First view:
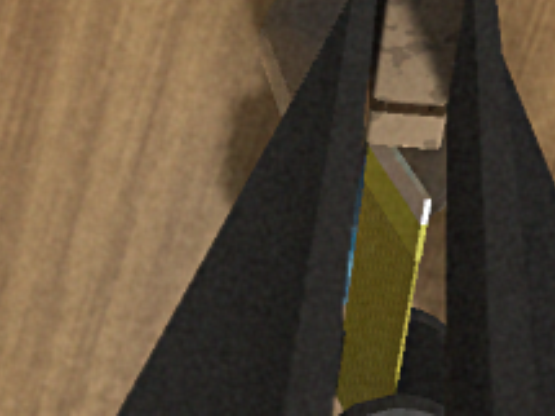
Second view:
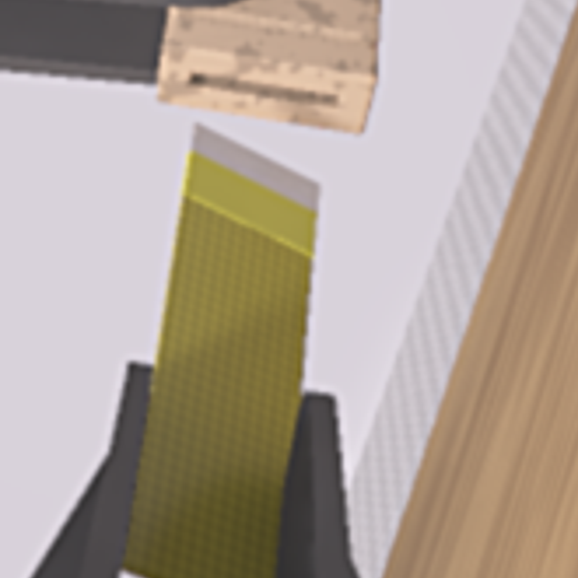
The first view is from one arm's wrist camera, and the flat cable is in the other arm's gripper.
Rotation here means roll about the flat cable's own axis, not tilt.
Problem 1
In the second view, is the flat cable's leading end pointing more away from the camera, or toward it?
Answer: Away
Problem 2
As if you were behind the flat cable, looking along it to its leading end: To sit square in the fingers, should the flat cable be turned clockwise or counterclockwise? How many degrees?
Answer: Counterclockwise, 24.1 deg
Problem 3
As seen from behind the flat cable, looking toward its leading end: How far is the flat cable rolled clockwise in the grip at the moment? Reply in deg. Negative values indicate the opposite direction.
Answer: +24.1
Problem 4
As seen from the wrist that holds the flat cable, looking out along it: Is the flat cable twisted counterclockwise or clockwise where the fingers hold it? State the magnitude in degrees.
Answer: Clockwise, 24.1 deg
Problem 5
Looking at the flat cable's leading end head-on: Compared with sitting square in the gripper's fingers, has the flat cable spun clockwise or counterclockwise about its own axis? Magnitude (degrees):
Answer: Counterclockwise, 24.1 deg
